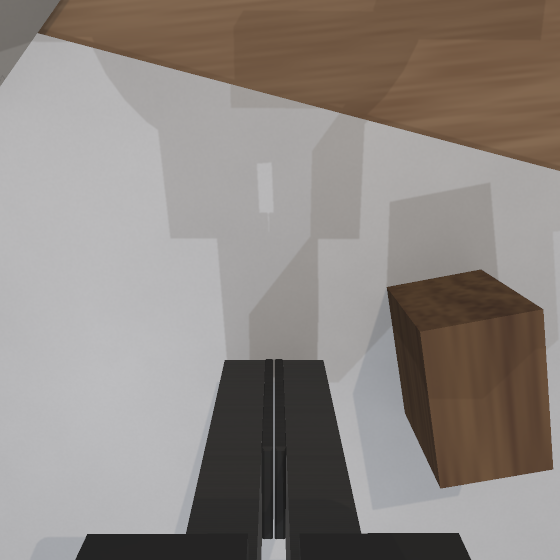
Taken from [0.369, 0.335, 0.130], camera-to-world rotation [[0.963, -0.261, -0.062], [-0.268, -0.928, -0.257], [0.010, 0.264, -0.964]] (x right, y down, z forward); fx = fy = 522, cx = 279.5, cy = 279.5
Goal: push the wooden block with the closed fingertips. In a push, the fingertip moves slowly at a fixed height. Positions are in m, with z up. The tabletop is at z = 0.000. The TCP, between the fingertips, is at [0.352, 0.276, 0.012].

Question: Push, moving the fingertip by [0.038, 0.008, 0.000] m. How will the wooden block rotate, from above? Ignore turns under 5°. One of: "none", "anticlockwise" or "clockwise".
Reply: clockwise

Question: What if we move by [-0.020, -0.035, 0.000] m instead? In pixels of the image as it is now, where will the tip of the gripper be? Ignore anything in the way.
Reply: [237, 527]

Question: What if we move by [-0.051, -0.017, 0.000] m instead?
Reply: [106, 498]

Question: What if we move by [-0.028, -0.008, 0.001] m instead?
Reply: [176, 449]
